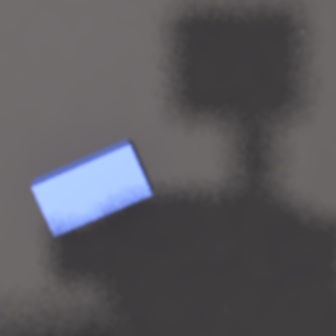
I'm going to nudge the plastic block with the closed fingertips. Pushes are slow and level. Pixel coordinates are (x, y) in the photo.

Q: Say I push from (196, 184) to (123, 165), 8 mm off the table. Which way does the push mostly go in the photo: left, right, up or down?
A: left

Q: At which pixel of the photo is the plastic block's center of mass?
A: (91, 187)

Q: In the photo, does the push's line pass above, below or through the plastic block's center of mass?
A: Above it

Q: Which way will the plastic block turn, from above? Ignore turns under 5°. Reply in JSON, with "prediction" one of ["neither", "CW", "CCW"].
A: {"prediction": "CCW"}
